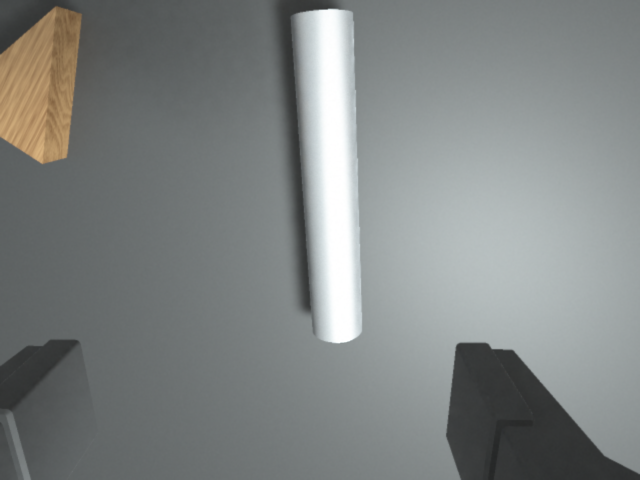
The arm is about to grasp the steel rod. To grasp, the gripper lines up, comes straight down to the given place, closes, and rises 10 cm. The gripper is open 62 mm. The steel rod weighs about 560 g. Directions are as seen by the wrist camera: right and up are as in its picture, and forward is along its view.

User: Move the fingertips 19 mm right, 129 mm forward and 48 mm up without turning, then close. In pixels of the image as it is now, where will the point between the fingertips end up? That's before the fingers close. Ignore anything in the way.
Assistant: [341, 191]

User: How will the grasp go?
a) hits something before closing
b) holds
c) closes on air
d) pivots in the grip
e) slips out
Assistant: b

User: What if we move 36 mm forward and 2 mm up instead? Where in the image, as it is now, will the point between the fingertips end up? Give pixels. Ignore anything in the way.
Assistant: [285, 335]

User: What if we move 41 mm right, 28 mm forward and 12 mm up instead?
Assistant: [456, 299]

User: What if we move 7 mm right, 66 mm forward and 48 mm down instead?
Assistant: [313, 469]
